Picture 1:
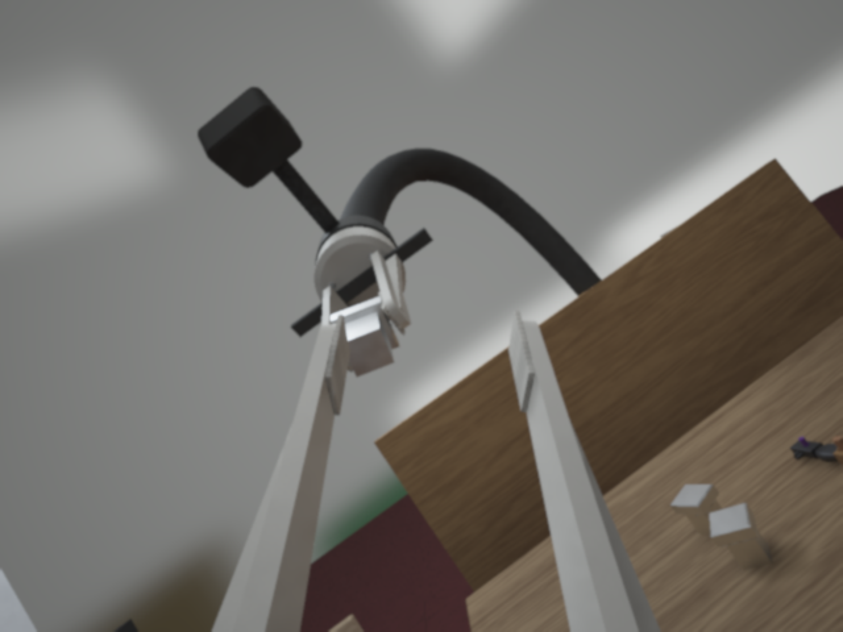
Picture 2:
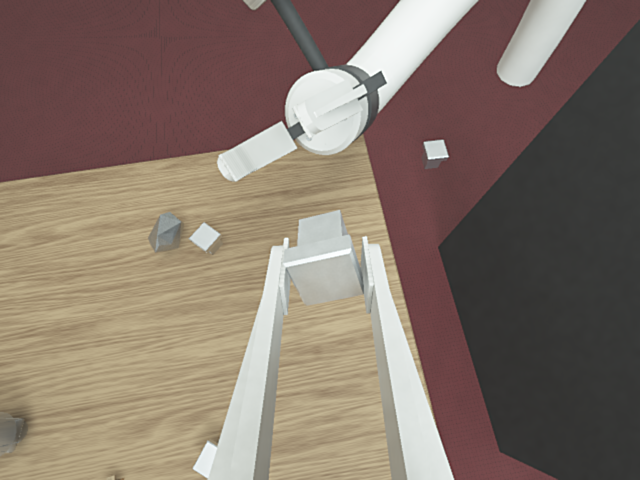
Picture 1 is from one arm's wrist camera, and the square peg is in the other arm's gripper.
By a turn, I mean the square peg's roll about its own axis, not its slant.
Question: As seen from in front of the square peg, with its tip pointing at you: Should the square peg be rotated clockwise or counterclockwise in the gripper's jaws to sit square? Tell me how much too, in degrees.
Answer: 16° counterclockwise
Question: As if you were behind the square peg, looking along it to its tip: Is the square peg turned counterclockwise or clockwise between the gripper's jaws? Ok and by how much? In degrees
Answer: 16° counterclockwise
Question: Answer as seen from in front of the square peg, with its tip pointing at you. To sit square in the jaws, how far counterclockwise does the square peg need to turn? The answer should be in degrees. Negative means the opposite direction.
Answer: +16
